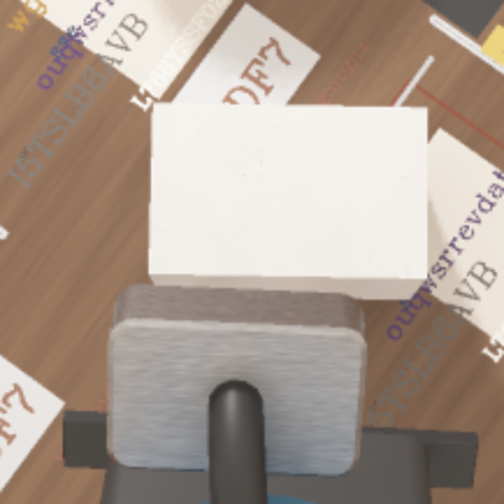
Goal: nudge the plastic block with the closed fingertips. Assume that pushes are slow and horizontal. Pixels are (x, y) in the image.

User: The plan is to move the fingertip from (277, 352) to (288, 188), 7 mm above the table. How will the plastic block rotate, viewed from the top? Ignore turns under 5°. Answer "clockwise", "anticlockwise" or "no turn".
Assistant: no turn
